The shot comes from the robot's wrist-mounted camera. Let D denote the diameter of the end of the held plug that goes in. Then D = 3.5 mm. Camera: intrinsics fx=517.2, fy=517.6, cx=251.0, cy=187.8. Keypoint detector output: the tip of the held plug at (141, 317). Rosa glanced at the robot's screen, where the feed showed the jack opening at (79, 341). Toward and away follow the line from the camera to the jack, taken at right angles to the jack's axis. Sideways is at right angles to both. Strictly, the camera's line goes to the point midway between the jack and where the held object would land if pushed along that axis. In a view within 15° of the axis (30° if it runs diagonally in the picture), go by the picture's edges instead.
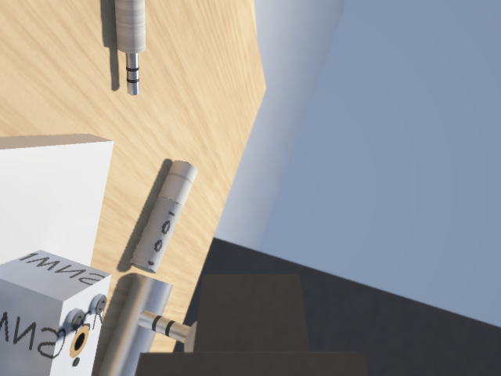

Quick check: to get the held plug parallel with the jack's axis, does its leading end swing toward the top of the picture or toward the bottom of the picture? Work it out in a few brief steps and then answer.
Leading end at (141, 317)
10 mm back along its center line: (178, 331)
If it were straight, that would be at (182, 331)
The difference has a component of 1.4 px toward the bottom of the picture
At about 4.79 px/mm, that's 1.4 / 4.79 = 0.3 mm
Its back end leans asin(0.3 / 10) = 2° that way, so its leading end points toward the top of the picture
Answer: down
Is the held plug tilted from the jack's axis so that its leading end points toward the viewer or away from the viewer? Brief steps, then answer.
If it were straight, the held plug would be seen about 72° from end-on
It's seen about 59° from end-on
Its back end leans 72 - 59 = 13° toward the viewer, so its leading end points away from the viewer
Answer: away
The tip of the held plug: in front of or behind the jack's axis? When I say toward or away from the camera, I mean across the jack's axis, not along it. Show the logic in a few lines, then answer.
Leading end at (141, 317), jack at (79, 341)
Gap along the axis ≈ 9.1 mm
Pushed straight in, it lands at (105, 304)
Its miss has a component of 8.6 px away from the viewer
Scale that way ≈ 1.79 px/mm
Offset = 8.6 / 1.79 = 4.8 mm
Answer: behind
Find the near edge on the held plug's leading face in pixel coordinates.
(138, 316)
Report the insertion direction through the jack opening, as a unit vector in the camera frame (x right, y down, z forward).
[-0.94, -0.27, 0.20]
